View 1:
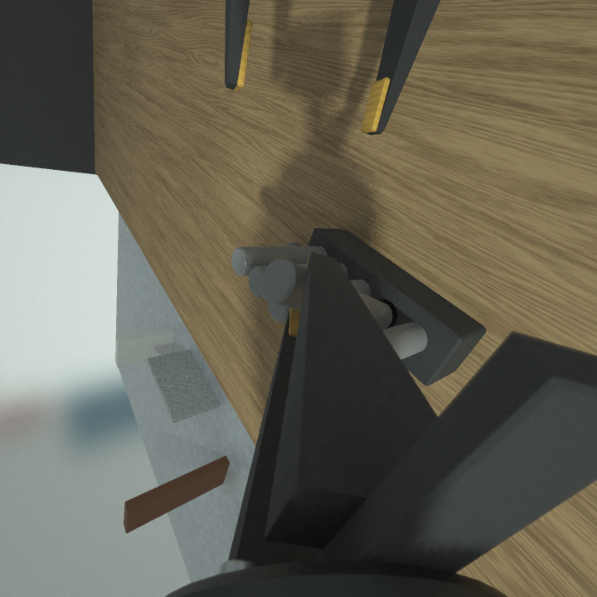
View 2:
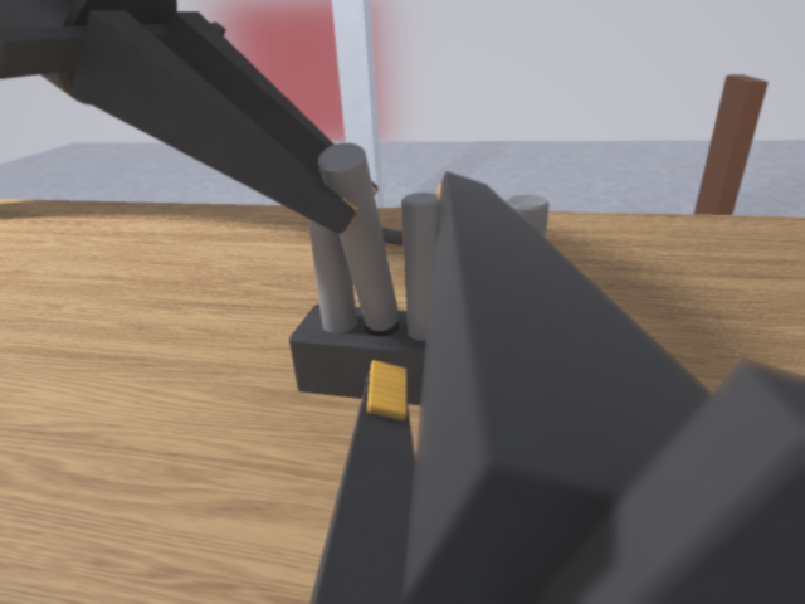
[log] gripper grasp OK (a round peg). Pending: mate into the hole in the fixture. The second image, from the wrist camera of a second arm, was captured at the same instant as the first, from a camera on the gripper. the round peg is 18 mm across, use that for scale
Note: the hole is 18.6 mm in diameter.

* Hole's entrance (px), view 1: [384, 313]
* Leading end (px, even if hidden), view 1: [379, 316]
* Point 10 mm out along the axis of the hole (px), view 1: [374, 316]
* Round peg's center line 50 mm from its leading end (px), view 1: [337, 302]
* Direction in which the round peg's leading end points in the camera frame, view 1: [0.60, 0.20, 0.77]
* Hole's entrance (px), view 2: [381, 327]
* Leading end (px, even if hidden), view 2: [382, 318]
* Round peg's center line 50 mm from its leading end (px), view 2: [364, 247]
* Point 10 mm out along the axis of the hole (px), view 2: [380, 310]
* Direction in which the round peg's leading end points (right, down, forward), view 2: [0.13, 0.65, 0.75]
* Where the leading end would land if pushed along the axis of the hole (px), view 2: [382, 325]
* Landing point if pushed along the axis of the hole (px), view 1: [383, 315]
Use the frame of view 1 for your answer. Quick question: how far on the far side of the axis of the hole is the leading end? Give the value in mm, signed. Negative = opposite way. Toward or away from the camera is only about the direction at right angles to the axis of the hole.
1.1
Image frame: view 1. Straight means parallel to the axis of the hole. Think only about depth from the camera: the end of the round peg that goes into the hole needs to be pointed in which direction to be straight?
Toward the camera
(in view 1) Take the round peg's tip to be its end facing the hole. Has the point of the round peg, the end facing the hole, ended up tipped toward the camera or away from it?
Away from it
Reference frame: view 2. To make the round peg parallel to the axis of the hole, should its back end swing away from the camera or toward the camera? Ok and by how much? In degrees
Away, 20°
